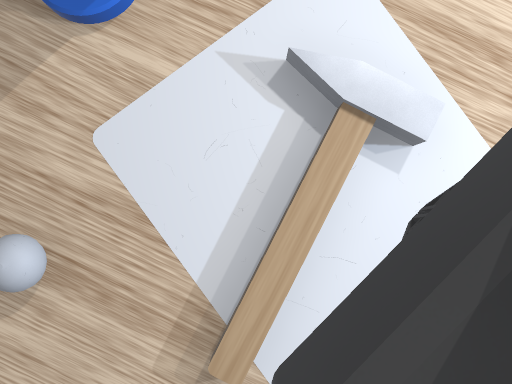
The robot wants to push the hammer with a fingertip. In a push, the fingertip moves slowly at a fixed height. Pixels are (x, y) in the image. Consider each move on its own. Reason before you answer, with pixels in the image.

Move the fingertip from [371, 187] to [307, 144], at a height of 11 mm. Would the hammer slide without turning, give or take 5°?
Center of mass: [362, 112]
Looking along the push, its line passes 44 mm left of the center of mass.
Pushing on the left turns it clockwise.
Answer: No.

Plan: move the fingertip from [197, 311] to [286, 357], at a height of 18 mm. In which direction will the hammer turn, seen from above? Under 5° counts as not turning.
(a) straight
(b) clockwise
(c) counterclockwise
Center of mass: [362, 112]
Looking along the push, its line passes 196 mm right of the center of mass.
Pushing on the right turns it counterclockwise.
Answer: c

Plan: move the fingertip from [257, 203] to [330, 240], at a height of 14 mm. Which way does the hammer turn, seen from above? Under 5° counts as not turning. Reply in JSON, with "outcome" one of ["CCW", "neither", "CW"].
Center of mass: [362, 112]
Looking along the push, its line passes 101 mm right of the center of mass.
Pushing on the right turns it counterclockwise.
Answer: {"outcome": "CCW"}
